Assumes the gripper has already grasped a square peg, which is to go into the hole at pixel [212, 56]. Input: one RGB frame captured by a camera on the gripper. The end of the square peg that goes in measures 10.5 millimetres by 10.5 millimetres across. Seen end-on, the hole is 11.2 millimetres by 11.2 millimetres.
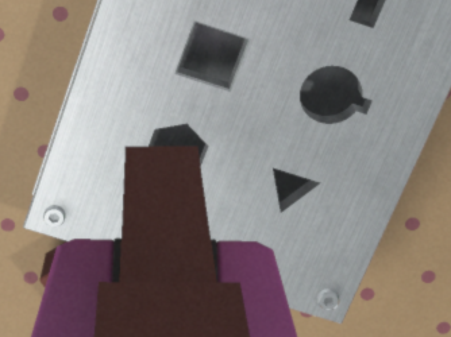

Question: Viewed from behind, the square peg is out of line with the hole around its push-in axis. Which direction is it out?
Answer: Counterclockwise
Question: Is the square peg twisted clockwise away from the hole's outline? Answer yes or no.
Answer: No
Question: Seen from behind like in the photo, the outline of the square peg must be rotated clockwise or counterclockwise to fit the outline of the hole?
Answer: clockwise
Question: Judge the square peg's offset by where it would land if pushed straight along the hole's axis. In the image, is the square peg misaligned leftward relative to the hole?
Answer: Yes
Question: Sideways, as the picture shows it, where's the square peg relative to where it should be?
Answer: Too far left
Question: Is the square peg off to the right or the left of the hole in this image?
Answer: The left
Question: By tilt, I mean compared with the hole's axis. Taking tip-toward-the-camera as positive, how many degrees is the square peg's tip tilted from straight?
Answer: -2 degrees
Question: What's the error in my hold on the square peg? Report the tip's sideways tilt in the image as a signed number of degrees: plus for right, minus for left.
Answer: -2°
